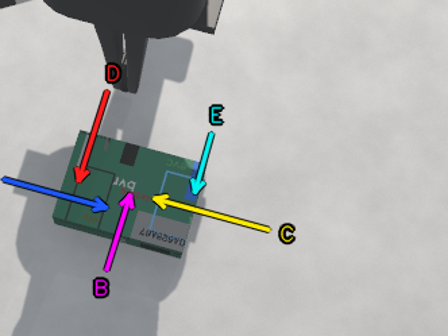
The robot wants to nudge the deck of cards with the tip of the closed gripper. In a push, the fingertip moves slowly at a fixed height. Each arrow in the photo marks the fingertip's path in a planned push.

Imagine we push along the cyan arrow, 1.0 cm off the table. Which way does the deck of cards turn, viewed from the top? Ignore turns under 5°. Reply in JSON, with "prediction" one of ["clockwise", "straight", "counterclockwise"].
{"prediction": "clockwise"}
